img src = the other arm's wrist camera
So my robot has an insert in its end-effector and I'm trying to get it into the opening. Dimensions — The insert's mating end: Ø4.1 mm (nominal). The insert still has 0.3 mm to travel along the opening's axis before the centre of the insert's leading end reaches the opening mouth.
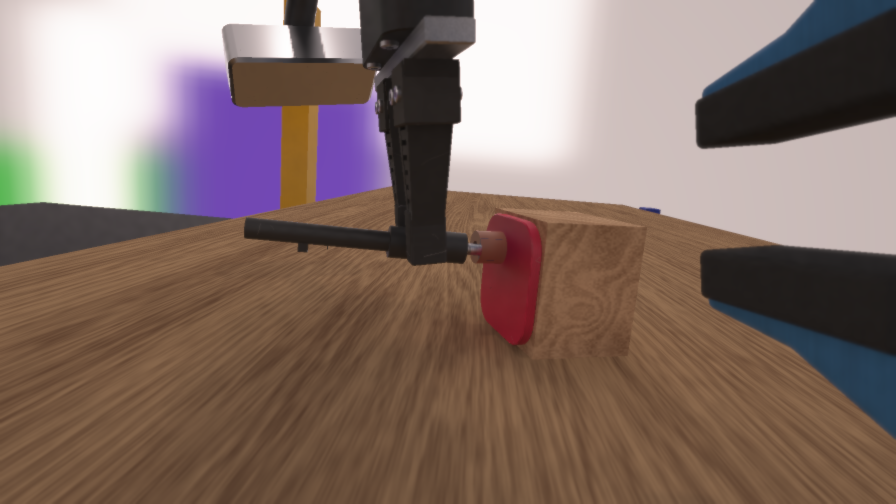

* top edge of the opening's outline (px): (475, 240)
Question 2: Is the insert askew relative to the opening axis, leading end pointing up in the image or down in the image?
down
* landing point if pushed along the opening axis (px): (481, 250)
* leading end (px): (480, 250)
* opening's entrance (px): (475, 247)
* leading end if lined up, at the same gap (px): (474, 246)
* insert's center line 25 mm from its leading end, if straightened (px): (411, 248)
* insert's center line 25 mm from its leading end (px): (411, 243)
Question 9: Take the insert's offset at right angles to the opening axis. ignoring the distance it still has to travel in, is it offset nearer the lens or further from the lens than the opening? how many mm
nearer the lens, 6.4 mm
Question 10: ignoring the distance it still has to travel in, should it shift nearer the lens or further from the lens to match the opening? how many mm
further from the lens, 6.4 mm
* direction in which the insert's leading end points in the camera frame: [0.97, 0.09, 0.24]
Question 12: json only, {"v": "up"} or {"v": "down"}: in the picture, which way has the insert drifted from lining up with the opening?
{"v": "down"}
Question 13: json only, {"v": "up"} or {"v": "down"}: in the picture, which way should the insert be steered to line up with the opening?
{"v": "up"}
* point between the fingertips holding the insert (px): (420, 255)
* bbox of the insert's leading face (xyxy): [478, 244, 482, 255]
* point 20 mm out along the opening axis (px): (422, 245)
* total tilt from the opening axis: 4 degrees
